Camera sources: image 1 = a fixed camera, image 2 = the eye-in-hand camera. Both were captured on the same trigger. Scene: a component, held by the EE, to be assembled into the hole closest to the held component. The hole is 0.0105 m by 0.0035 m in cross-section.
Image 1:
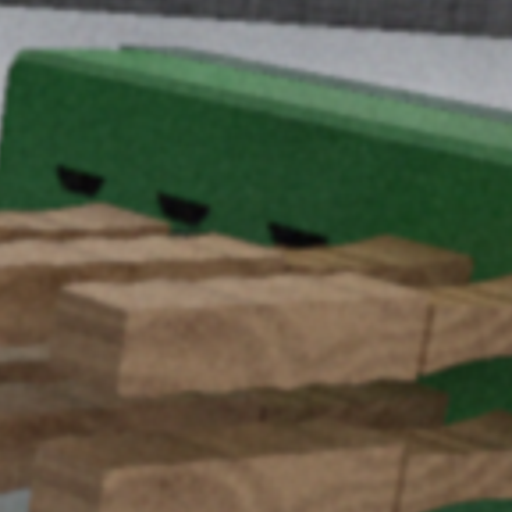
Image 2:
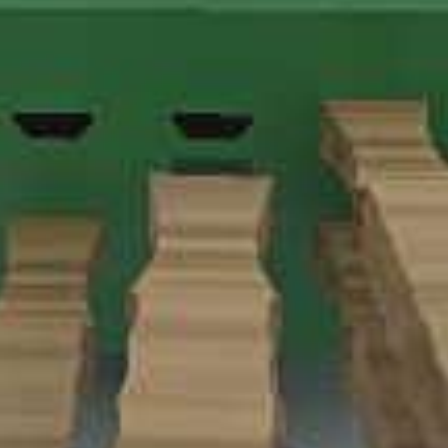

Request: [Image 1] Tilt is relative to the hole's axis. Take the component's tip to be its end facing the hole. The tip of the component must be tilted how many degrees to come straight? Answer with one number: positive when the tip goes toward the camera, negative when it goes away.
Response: -3°
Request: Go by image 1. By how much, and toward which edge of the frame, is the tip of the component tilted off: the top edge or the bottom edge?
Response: 2° toward the bottom edge
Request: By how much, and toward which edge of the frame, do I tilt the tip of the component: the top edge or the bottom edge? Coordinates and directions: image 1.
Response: 2° toward the top edge
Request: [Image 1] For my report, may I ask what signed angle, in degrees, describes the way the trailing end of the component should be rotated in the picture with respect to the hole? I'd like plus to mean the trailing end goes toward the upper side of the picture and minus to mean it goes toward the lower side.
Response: -2°
